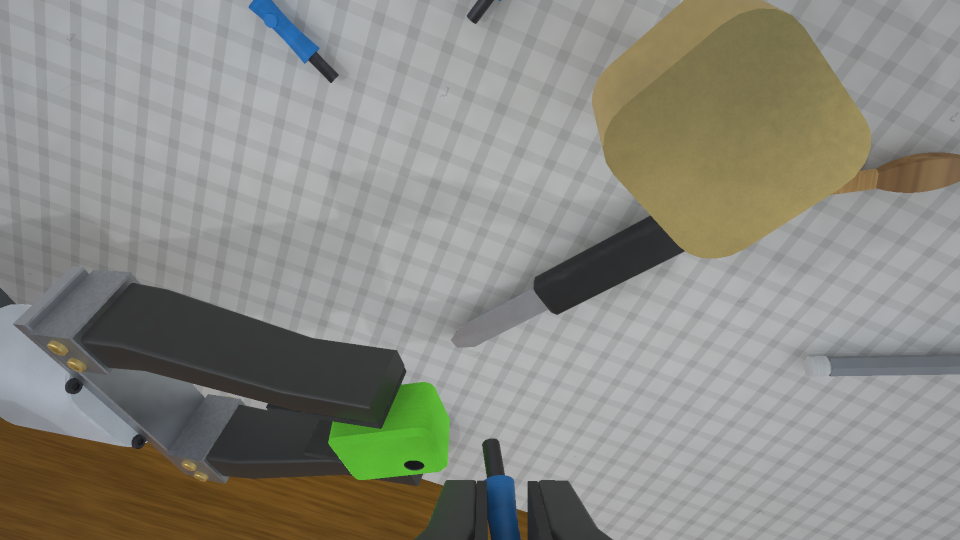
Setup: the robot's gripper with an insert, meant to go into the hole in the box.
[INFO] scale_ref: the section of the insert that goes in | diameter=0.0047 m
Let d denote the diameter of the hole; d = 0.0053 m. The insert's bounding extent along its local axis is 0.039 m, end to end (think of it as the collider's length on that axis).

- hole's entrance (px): (414,465)
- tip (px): (490,443)
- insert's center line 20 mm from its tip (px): (502,516)
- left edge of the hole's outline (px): (404,465)
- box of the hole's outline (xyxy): [404, 460, 423, 470]
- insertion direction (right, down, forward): [0.01, -0.69, 0.73]
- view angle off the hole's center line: 62°
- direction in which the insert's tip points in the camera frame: [-0.12, -0.65, 0.75]
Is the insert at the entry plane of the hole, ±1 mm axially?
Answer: yes
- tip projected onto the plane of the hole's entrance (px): (490,441)
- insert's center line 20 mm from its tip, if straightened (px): (491,518)
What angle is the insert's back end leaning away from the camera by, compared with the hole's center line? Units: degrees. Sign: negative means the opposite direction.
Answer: -3
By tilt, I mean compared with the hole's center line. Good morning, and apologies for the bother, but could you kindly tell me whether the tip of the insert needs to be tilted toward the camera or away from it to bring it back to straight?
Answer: Toward
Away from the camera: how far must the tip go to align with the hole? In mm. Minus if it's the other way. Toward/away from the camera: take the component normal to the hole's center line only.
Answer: 14
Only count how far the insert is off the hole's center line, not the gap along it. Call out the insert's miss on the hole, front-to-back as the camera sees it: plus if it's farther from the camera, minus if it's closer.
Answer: -14 mm
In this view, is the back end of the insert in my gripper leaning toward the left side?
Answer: No
